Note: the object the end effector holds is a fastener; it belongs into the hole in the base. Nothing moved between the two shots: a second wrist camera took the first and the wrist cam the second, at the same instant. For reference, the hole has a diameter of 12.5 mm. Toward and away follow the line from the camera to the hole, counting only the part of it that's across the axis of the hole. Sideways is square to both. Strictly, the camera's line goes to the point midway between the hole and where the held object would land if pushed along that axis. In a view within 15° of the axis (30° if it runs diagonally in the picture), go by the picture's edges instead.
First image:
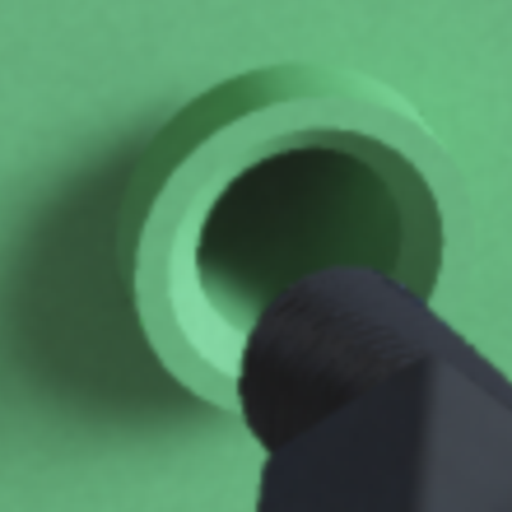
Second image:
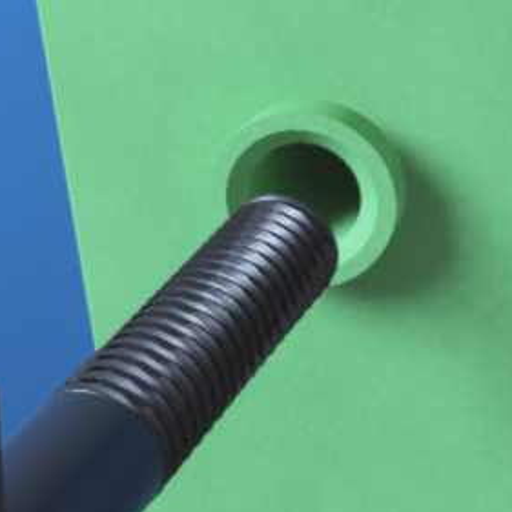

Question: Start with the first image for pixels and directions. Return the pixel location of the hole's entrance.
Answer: [308, 259]
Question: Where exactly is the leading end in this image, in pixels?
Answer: [340, 370]
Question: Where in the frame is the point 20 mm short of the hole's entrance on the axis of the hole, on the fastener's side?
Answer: [399, 413]
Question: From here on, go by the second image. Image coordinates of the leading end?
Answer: [285, 244]
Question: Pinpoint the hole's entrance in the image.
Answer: [299, 201]
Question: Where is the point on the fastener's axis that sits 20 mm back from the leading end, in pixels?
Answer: [197, 341]
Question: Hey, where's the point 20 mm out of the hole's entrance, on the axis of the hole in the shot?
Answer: [247, 266]
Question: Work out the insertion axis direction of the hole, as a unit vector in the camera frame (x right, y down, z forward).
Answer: [0.48, -0.33, 0.81]
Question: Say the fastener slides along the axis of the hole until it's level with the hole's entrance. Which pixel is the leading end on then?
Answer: [313, 206]
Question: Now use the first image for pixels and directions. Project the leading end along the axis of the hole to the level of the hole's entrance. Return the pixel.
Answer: [287, 279]
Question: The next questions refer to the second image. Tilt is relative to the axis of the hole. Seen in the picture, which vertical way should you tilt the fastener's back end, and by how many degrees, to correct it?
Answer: Up, 8°
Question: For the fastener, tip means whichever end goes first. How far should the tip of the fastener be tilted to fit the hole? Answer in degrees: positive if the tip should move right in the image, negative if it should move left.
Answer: -8°
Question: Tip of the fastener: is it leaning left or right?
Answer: Right.
